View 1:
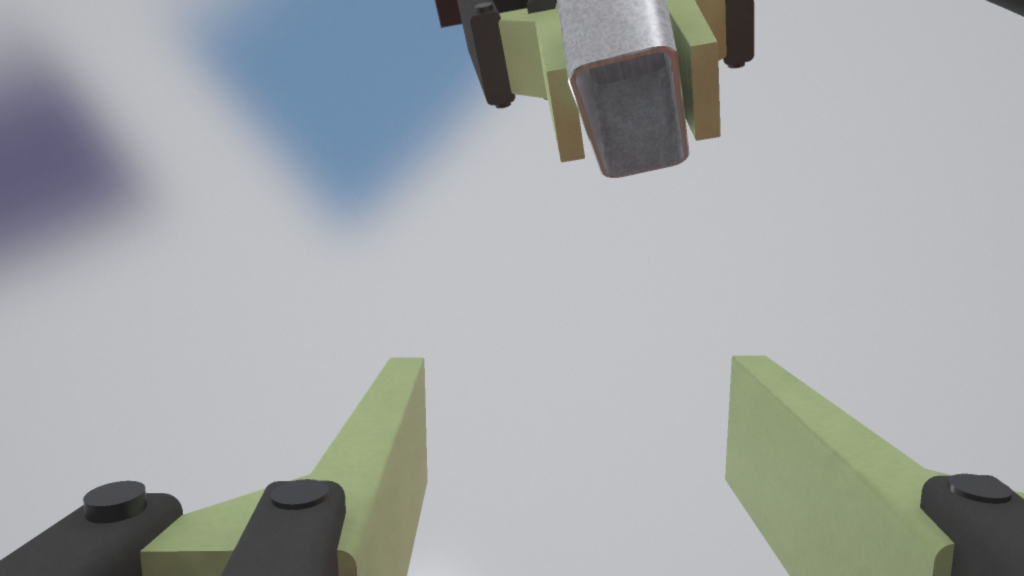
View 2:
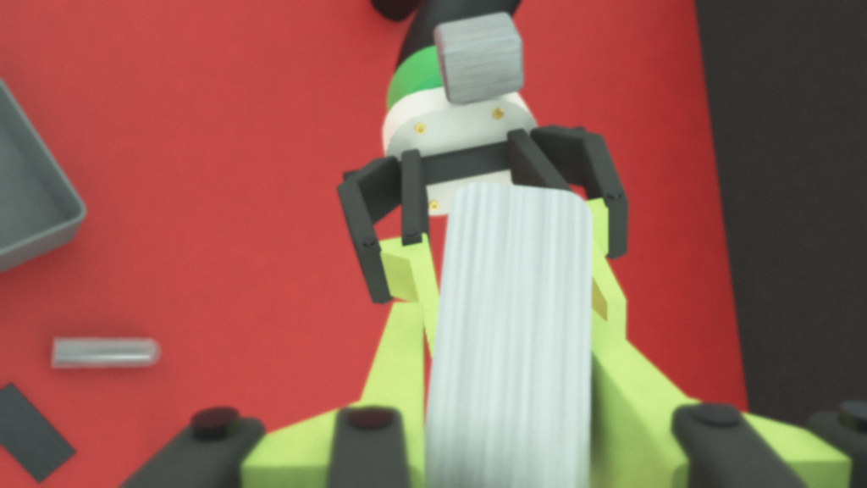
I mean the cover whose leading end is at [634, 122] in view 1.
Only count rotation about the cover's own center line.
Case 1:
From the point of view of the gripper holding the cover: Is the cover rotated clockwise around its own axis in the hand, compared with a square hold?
yes
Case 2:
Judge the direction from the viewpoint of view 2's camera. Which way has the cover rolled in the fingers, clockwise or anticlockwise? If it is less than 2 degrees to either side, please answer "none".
clockwise
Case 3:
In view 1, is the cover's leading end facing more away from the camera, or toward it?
toward
